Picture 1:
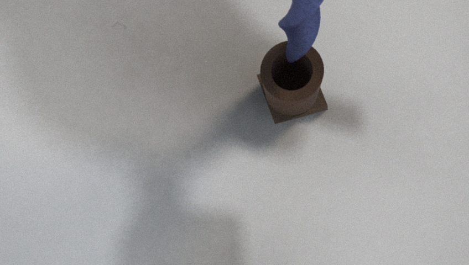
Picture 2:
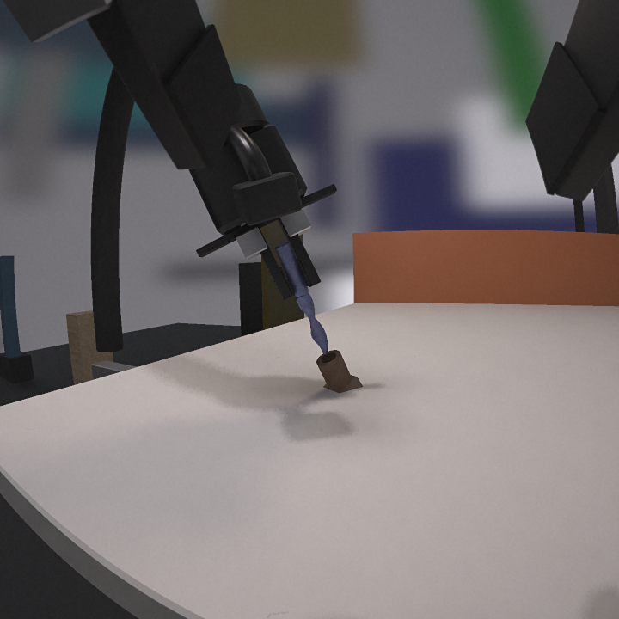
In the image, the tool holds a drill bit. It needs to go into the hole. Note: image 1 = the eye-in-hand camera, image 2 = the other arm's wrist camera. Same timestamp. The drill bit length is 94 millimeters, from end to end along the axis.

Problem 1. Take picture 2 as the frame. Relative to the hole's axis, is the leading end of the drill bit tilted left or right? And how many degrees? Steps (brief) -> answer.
Leading end at (325, 350)
50 mm back along its center line: (302, 296)
If it were straight, that would be at (300, 297)
The difference has a component of 3.0 px right
At about 1.31 px/mm, that's 3.0 / 1.31 = 2.3 mm
Its rear end leans asin(2.3 / 50) = 3° that way, so its leading end points left
=> left, 3°
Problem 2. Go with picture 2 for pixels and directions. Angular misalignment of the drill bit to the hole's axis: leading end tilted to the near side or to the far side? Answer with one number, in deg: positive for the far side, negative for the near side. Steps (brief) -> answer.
If it were straight, the drill bit would be seen about 63° from end-on
It's seen about 63° from end-on
Its rear end leans 63 - 63 = 0°
=> 0
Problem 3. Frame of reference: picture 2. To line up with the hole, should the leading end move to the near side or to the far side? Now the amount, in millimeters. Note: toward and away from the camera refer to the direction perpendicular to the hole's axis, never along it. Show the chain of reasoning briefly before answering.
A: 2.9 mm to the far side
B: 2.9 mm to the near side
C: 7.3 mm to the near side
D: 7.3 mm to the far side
Picture 2: leading end at (325, 350), hole at (328, 357)
Picture 1: leading end at (295, 45), hole at (291, 70)
Let g be the gap along the axis, d the offset away from picture 2's camera, and s the offset to the right in picture 2
s ≈ 0.0 mm
In picture 2 it looks 6.3 mm out along the axis: 0.88 g + 0.47 d = 6.3
In picture 1 it looks 7.9 mm out along the axis: 0.3 g + 0.95 d - 0.11 s = 7.9
Solving: g = 3.3 mm, d = 7.3 mm
=> C
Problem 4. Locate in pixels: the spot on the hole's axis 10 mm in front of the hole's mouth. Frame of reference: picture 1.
(291, 60)
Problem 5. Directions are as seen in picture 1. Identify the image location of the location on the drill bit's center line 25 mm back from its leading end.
(301, 10)
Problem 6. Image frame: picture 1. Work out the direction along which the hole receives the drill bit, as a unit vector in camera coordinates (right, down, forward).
[0.15, 0.13, 0.98]
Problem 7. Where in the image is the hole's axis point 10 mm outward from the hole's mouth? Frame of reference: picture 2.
(323, 347)
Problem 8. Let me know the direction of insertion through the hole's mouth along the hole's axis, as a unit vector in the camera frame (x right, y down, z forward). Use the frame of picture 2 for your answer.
[0.40, 0.85, 0.34]
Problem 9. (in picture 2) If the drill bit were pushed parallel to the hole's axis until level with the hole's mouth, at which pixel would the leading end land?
(326, 353)
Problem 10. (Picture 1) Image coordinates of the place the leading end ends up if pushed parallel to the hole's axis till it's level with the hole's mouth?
(295, 49)
